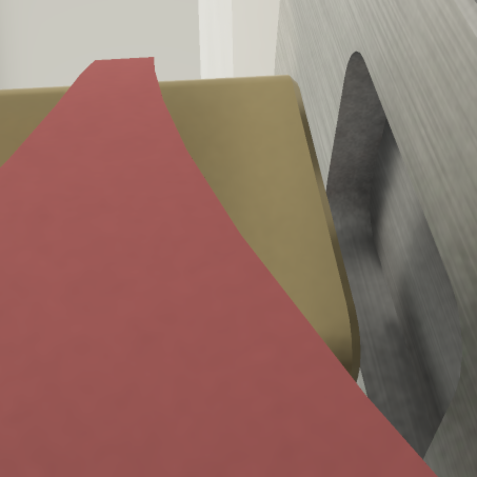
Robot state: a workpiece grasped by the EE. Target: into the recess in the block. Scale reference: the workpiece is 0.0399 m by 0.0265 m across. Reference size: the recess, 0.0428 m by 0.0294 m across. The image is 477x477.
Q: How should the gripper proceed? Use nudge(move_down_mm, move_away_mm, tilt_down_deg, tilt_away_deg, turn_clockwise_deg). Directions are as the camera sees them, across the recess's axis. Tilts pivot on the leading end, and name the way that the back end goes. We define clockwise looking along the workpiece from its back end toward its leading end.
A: nudge(-0.5, -0.7, 0, 0, 0)
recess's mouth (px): [373, 258]
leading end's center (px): [309, 265]
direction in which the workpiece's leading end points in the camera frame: [1.00, -0.04, -0.05]
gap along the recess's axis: 7 mm
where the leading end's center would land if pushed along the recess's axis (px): [371, 263]
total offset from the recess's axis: 1 mm
